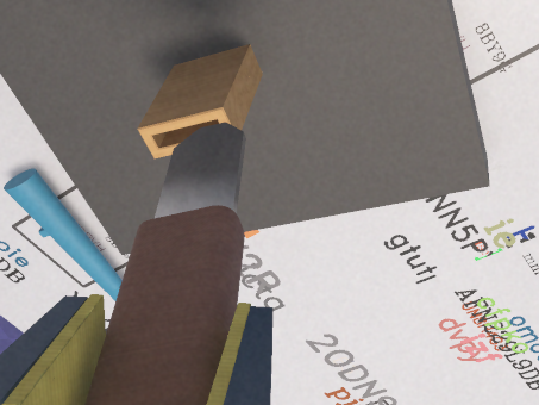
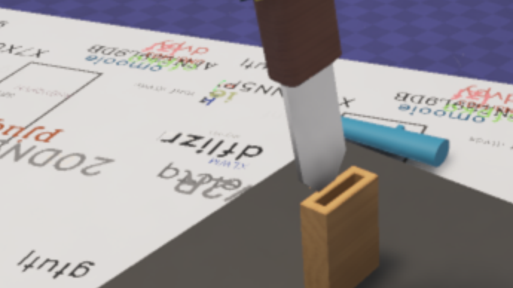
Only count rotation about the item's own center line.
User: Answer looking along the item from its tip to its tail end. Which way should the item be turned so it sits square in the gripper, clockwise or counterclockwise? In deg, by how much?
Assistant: Counterclockwise, 17°

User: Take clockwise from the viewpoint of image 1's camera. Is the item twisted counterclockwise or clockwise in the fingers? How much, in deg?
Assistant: Counterclockwise, 17°

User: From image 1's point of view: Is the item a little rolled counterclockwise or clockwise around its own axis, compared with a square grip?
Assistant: Counterclockwise

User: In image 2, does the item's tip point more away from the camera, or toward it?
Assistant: Away
